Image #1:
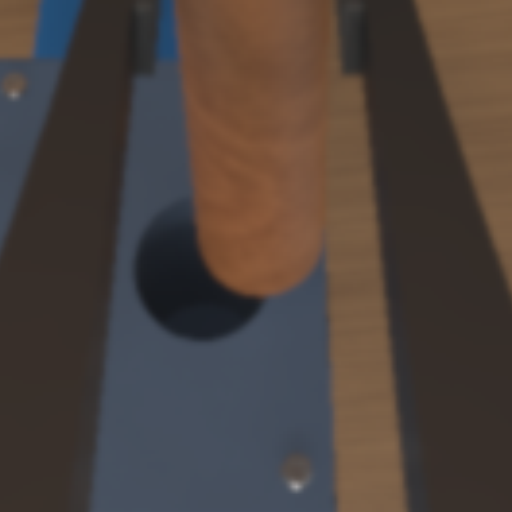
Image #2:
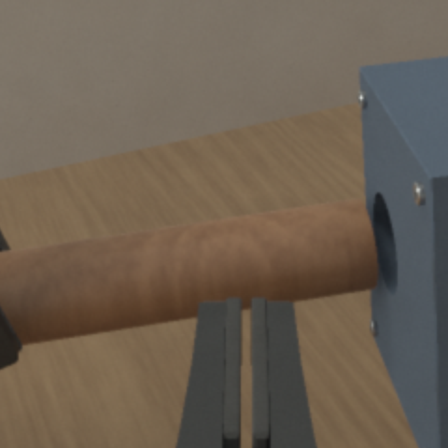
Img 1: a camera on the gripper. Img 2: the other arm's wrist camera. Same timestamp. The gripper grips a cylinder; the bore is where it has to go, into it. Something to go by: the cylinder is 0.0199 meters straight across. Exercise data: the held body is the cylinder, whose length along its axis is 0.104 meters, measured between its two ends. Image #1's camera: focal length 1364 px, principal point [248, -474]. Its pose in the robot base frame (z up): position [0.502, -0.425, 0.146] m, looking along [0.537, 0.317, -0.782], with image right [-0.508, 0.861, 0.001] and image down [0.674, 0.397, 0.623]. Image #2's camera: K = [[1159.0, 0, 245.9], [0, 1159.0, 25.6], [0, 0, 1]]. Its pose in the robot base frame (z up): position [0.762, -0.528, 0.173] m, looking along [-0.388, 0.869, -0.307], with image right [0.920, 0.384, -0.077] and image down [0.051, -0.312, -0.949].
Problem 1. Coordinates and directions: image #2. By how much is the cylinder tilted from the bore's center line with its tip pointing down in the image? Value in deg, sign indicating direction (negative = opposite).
-1

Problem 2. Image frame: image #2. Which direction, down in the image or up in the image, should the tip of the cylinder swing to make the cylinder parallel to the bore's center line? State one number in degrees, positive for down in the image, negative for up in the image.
+1

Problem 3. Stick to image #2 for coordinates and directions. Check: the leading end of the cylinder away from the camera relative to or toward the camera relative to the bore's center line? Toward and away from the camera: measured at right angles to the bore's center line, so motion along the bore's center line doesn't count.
away

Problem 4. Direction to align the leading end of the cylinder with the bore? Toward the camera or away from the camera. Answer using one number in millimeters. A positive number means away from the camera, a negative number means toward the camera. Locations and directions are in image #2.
-10.0

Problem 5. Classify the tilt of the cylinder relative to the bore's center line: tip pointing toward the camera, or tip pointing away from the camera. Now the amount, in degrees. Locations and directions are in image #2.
away, 2°

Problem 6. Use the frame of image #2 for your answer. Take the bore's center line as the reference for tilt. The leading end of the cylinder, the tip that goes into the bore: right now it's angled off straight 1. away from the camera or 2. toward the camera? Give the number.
1
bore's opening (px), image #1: [203, 265]
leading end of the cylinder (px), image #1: [261, 228]
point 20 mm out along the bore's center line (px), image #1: [203, 204]
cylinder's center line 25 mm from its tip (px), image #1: [258, 148]
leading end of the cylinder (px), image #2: [365, 243]
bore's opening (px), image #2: [385, 243]
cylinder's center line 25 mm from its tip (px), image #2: [253, 260]
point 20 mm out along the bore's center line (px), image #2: [291, 255]
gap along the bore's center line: 2.4 mm
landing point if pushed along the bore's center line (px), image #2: [376, 242]
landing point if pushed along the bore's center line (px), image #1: [260, 235]

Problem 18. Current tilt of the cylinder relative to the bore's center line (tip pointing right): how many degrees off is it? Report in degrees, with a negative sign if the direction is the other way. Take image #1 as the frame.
+2

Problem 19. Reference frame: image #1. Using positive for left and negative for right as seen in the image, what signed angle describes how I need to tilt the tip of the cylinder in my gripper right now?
2°
